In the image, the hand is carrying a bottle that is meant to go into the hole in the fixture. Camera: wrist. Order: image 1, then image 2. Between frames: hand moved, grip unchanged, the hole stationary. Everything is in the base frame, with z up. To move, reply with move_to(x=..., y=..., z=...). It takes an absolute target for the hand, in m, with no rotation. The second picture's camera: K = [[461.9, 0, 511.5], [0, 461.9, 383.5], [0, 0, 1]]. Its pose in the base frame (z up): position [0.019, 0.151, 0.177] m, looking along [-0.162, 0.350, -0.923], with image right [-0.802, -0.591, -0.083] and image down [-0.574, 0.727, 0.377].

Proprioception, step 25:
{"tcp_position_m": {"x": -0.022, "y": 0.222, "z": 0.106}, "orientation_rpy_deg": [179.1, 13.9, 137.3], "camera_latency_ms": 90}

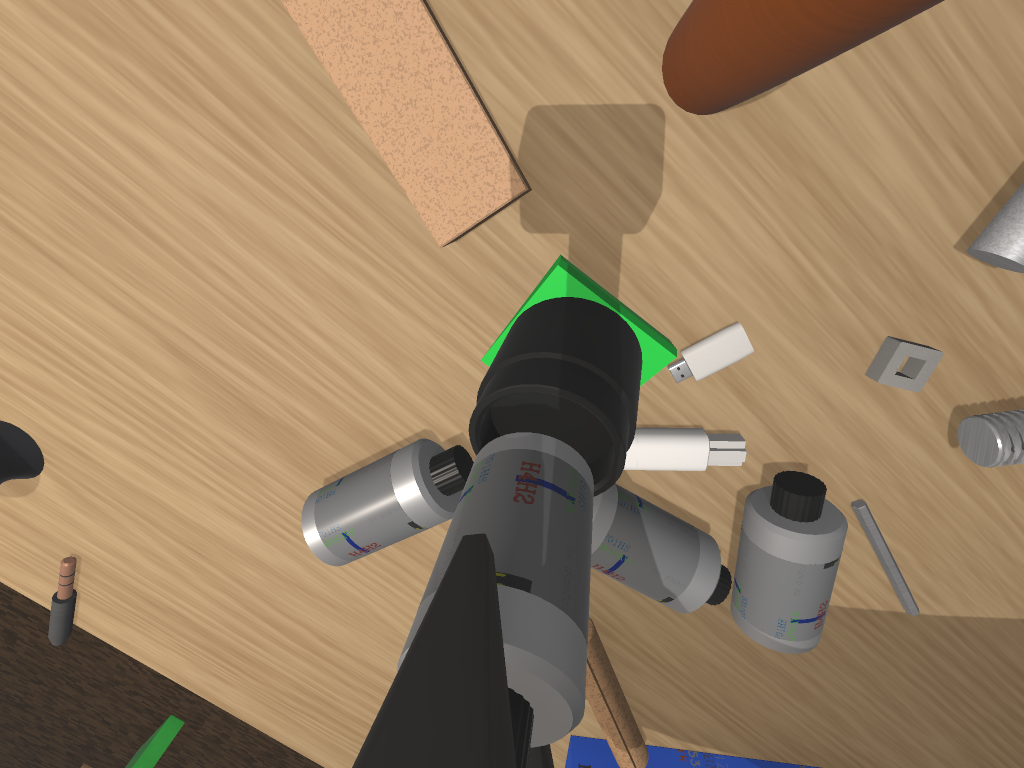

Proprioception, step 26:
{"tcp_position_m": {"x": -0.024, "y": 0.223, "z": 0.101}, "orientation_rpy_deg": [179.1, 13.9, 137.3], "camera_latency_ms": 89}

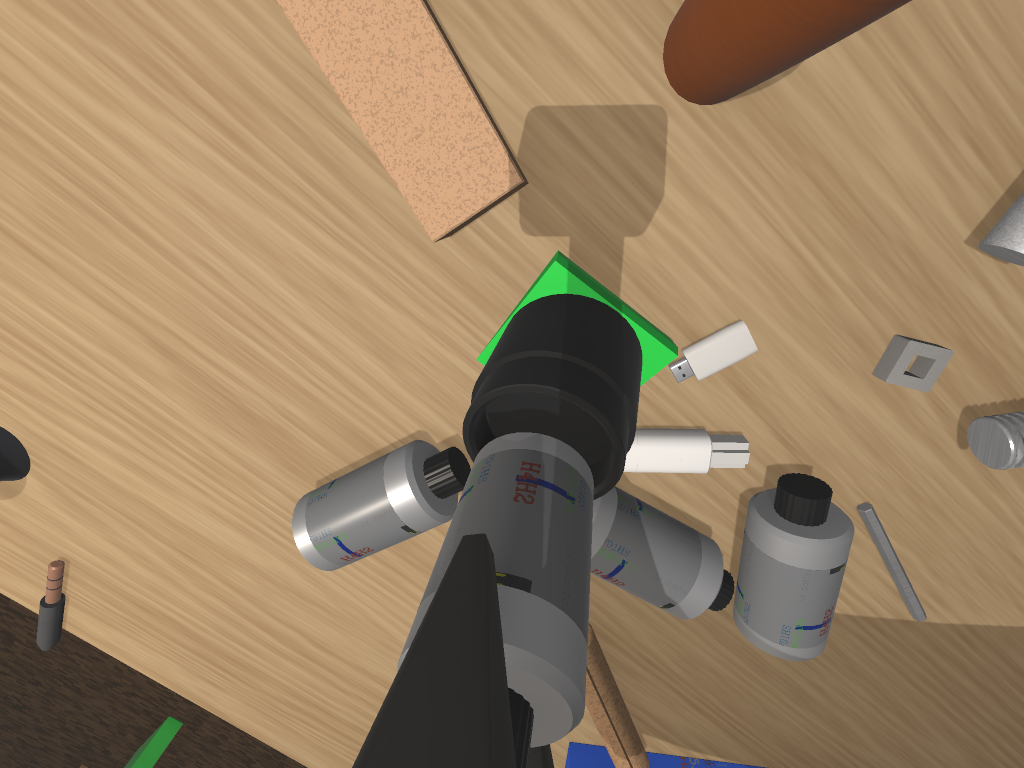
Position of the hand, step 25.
{"x": -0.022, "y": 0.222, "z": 0.106}
